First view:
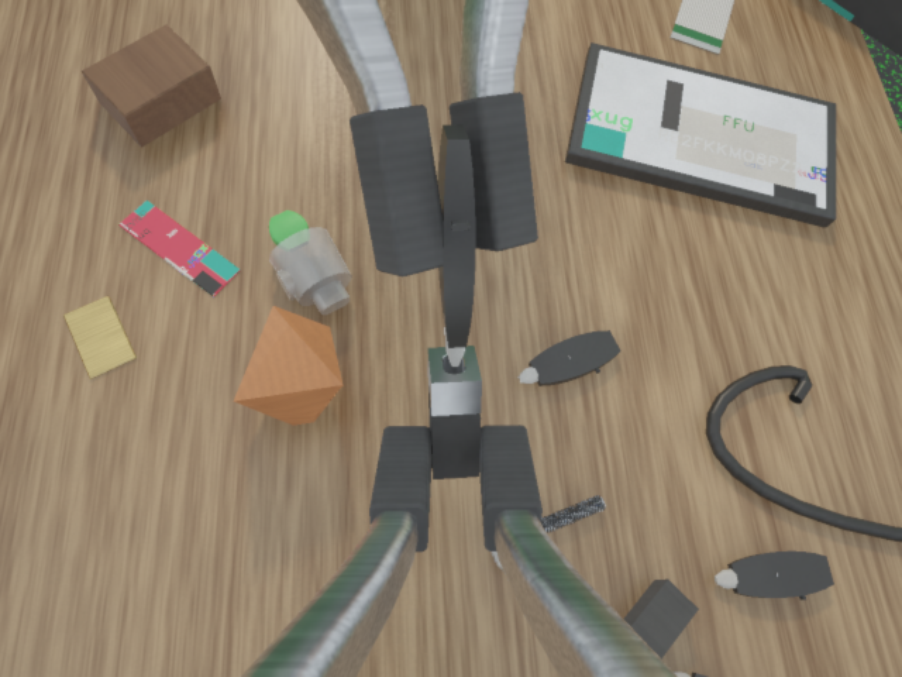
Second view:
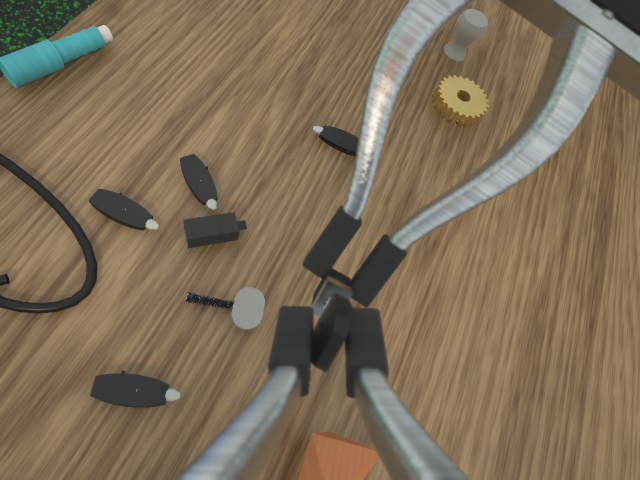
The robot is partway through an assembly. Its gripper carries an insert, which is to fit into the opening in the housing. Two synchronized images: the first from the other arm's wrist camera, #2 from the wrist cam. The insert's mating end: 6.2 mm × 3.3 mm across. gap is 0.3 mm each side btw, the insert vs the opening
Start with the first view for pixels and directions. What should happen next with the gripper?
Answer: It's lined up and straight, so slide it straight in.

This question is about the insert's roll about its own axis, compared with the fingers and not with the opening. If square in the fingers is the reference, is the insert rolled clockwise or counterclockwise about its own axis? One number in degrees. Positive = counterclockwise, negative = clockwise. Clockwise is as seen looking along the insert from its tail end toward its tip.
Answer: -27.3
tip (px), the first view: (454, 363)
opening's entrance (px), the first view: (453, 363)
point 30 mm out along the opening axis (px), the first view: (454, 208)
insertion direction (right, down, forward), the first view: [0.00, 0.85, 0.52]
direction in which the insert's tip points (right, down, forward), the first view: [0.00, 0.86, 0.52]
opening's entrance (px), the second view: (331, 302)
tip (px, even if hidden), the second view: (331, 302)
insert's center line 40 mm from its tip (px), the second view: (330, 349)
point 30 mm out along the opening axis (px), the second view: (331, 334)
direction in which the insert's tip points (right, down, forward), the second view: [0.03, -0.14, 0.99]
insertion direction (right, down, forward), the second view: [0.03, -0.14, 0.99]
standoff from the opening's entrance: 0 mm
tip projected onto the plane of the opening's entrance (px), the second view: (331, 302)
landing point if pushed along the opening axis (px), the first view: (454, 363)
